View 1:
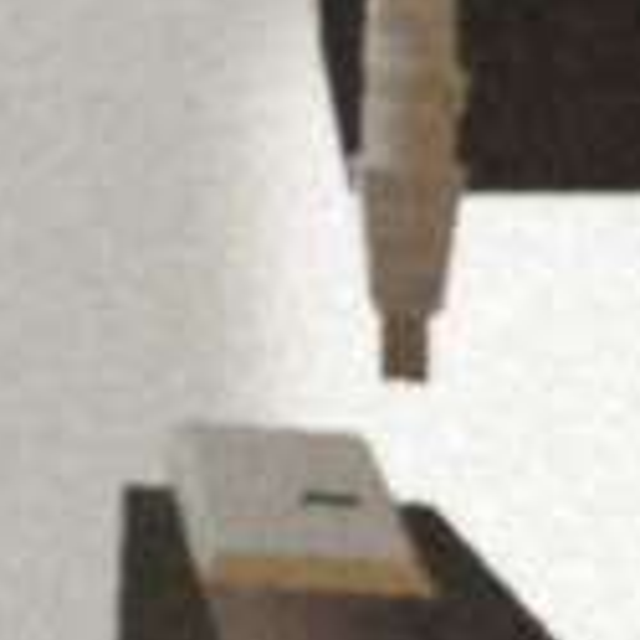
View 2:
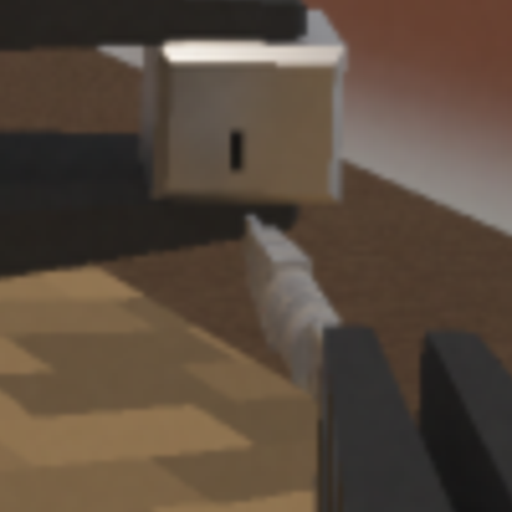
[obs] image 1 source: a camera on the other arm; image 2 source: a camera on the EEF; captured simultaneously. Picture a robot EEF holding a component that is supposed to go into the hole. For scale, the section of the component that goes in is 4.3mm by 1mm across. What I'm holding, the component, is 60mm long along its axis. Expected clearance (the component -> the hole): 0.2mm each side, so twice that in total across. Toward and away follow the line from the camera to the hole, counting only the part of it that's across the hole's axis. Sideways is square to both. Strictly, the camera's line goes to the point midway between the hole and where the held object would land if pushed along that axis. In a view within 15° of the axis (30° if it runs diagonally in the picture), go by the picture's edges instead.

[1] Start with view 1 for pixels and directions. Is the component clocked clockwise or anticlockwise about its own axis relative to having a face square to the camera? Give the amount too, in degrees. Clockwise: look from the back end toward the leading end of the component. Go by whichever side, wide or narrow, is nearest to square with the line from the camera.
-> Hard to tell from this view: somewhere between 22° clockwise and 21° anticlockwise. I'd look again from closer, or from another side.
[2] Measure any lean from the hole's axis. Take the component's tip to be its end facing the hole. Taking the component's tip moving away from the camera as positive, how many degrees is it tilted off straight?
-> -5°
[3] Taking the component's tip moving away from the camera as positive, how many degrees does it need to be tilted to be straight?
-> 5°
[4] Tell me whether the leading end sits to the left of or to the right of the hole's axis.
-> Right
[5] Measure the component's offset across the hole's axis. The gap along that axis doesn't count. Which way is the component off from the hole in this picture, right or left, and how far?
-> Right, 5.3 mm
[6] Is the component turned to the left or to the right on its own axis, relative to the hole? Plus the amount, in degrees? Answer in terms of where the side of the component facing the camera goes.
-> Unclear from this view: somewhere between 11° left and 23° right. I'd look again from closer, or from another side.
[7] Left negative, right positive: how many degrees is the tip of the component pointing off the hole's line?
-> 2°
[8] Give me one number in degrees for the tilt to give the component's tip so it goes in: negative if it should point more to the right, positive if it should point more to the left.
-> +2°
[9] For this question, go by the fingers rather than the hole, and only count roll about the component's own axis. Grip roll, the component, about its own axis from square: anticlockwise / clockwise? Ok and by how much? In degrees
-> Unclear from this view: probably between 14° clockwise and 19° anticlockwise. A closer look or another angle would help.
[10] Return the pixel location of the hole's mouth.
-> (330, 499)
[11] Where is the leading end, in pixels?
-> (403, 383)
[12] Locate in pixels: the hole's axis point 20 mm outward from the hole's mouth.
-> (343, 250)
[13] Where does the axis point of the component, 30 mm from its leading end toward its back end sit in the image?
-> (412, 4)
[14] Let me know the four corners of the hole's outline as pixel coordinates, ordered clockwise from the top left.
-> (299, 493), (357, 496), (361, 505), (303, 502)
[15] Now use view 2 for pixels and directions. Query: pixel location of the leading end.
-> (248, 233)
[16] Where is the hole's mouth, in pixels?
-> (236, 151)
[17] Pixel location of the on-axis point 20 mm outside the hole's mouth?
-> (266, 224)
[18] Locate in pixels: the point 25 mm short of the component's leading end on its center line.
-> (313, 342)
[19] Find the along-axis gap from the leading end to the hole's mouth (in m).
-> 0.0096 m
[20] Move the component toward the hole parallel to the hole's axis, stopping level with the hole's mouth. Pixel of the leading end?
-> (234, 198)
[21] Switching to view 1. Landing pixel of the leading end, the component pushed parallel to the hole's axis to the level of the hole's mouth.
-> (396, 502)
